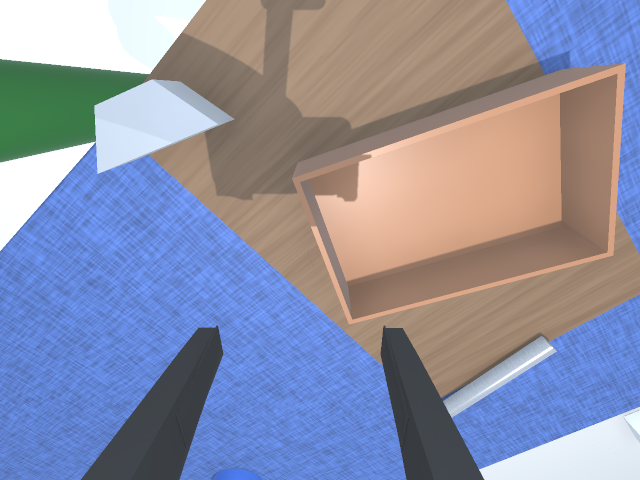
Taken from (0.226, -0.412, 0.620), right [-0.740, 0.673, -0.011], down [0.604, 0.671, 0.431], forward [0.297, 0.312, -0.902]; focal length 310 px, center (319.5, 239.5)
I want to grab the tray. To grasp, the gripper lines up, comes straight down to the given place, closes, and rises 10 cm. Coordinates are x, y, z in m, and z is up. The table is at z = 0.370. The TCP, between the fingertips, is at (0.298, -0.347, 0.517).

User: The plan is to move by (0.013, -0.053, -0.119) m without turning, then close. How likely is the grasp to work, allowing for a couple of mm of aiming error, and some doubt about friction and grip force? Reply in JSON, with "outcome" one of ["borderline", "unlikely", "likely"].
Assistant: {"outcome": "unlikely"}

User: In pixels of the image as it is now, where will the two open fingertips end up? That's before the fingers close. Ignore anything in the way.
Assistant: (202, 192) and (297, 192)

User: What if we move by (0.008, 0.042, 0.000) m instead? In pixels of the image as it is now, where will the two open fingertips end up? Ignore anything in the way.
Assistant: (277, 398) and (422, 398)

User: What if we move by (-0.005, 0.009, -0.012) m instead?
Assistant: (250, 327) and (398, 327)

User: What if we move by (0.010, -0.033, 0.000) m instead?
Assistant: (143, 306) and (313, 307)

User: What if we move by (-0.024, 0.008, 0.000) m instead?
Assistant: (271, 321) and (438, 322)

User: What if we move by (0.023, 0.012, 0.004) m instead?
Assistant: (204, 386) and (358, 387)

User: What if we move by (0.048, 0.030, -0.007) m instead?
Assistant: (210, 407) and (342, 408)

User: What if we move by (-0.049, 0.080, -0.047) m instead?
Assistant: (398, 318) and (514, 319)

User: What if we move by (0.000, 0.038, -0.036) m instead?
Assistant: (289, 332) and (411, 332)
